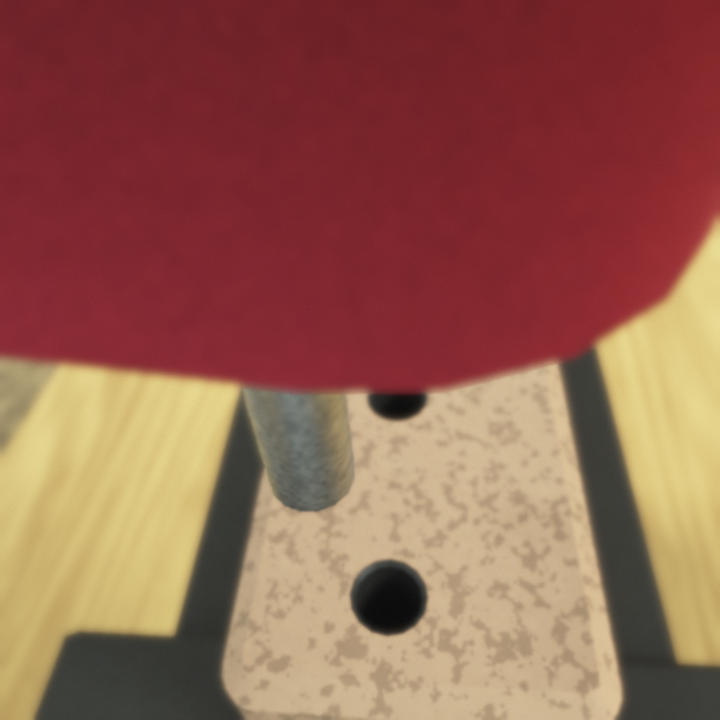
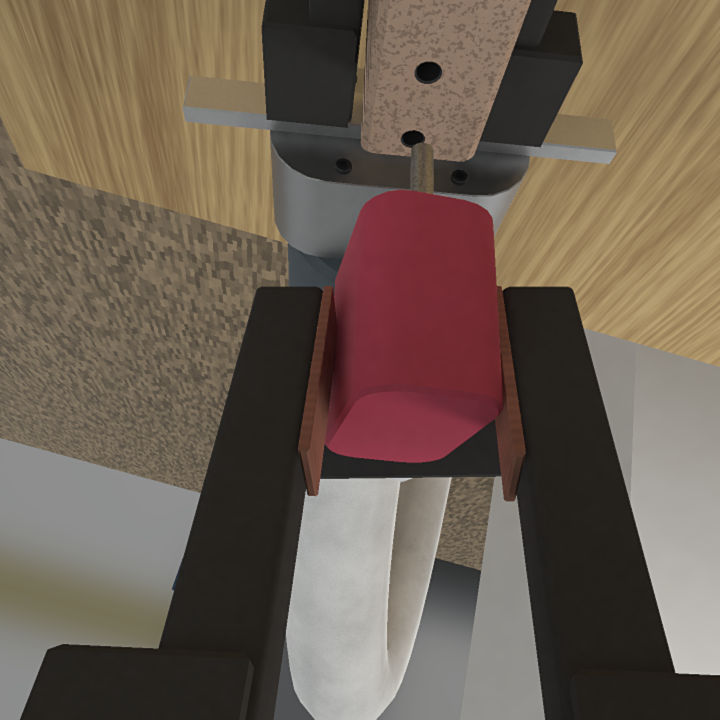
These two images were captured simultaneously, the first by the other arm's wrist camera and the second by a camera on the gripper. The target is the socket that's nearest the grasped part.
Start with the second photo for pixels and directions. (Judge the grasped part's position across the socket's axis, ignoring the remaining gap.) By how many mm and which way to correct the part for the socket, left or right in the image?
2.4 mm right
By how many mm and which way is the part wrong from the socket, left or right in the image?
2.4 mm left
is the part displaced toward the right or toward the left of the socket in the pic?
toward the left
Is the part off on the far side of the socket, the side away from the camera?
Yes
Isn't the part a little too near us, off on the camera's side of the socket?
No
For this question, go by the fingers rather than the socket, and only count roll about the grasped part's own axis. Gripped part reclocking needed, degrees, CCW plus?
+16°
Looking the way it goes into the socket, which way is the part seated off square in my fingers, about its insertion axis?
Clockwise
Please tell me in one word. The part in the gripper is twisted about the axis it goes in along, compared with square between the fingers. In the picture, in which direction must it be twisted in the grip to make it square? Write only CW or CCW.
CCW
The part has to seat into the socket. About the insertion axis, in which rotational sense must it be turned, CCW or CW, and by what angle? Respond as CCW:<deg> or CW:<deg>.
CCW:7
